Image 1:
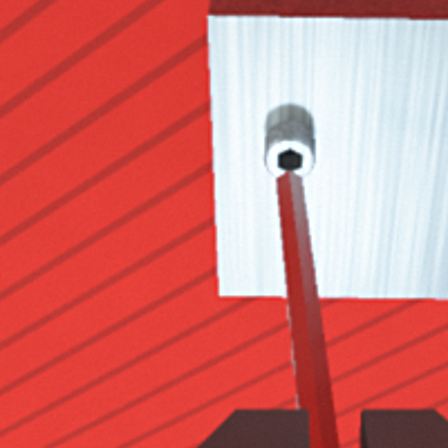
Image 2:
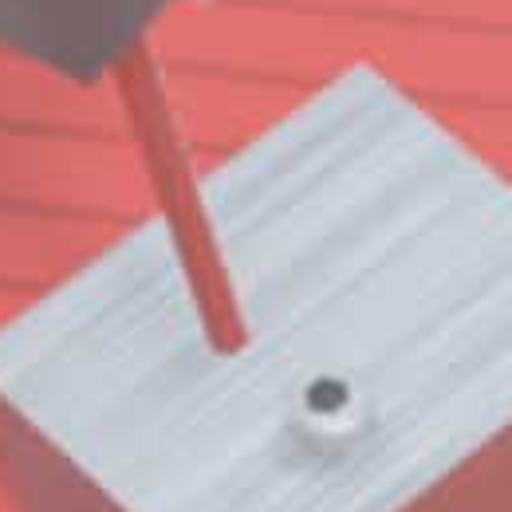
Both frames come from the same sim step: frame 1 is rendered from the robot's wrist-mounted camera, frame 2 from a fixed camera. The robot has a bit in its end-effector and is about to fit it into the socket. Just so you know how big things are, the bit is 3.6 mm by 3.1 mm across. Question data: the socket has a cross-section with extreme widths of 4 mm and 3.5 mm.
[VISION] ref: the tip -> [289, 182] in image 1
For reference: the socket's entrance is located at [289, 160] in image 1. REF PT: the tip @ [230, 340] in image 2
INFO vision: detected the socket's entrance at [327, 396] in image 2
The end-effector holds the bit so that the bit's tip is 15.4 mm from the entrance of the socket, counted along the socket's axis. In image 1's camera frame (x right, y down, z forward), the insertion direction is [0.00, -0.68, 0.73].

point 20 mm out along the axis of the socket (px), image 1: [288, 256]
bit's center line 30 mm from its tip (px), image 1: [310, 368]
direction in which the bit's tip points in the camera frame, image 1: [-0.07, -0.68, 0.73]
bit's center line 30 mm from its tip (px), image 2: [141, 87]
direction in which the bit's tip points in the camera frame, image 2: [0.06, 0.54, 0.84]
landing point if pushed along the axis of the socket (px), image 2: [262, 448]
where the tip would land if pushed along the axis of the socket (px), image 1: [289, 112]
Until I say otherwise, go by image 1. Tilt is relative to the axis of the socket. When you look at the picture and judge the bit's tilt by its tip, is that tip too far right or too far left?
The tip is too far left.
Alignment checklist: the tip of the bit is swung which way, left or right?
left
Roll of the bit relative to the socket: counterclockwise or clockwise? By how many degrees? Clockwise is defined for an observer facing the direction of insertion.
counterclockwise, 1°
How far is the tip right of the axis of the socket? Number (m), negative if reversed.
-0.0001
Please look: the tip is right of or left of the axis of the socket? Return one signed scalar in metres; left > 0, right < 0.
0.0001
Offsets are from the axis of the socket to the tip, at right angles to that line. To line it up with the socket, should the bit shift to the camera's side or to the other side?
the other side
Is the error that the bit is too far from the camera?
No
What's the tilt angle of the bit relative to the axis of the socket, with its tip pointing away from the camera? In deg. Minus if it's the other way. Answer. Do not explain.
0
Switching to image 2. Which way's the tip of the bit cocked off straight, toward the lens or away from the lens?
Toward
